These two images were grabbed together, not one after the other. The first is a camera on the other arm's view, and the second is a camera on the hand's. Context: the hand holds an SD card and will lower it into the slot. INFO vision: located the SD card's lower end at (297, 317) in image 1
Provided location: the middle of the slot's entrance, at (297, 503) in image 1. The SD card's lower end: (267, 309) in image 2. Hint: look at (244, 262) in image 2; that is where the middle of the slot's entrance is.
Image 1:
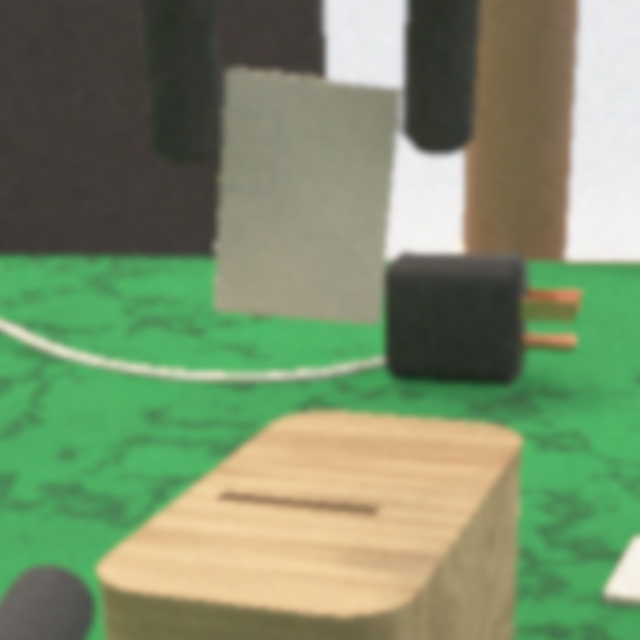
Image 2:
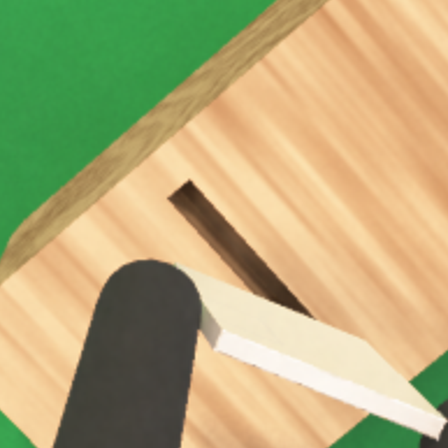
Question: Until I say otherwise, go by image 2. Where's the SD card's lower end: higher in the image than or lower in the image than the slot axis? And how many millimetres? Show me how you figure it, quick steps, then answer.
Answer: Leading end at (267, 309), slot at (244, 262)
Gap along the axis ≈ 27.5 mm
Pushed straight in, it lands at (260, 249)
Its miss has a component of 13.2 px toward the top of the picture
Scale that way ≈ 7.52 px/mm
Offset = 13.2 / 7.52 = 1.8 mm
Answer: 1.8 mm higher
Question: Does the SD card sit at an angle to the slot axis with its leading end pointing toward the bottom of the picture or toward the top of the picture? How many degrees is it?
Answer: 3° down
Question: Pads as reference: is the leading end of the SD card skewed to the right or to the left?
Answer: left
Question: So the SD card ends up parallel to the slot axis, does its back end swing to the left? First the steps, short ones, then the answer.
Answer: Leading end at (267, 309)
30 mm back along its center line: (328, 380)
If it were straight, that would be at (277, 400)
The difference has a component of 50.8 px to the right
At about 10.52 px/mm, that's 50.8 / 10.52 = 4.8 mm
Its back end leans asin(4.8 / 30) = 9° that way, so its leading end points to the left
Answer: yes
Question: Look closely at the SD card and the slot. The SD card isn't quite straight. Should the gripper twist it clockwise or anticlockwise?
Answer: clockwise
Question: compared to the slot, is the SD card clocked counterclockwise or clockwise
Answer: counterclockwise
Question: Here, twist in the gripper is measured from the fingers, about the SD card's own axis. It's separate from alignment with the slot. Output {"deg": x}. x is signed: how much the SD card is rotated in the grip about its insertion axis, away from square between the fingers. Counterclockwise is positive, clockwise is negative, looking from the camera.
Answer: {"deg": -2}
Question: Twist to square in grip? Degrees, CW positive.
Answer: -2°
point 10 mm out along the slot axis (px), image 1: (295, 439)
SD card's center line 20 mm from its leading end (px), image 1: (308, 171)
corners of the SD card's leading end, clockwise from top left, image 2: (174, 261), (364, 340), (356, 356), (166, 278)
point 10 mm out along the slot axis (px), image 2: (246, 283)
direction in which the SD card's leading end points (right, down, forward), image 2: [-0.22, -0.22, 0.95]
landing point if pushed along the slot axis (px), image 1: (303, 497)
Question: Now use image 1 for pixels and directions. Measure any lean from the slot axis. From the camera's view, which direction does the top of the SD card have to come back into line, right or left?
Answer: Left
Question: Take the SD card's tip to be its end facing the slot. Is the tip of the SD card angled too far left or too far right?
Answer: Too far left
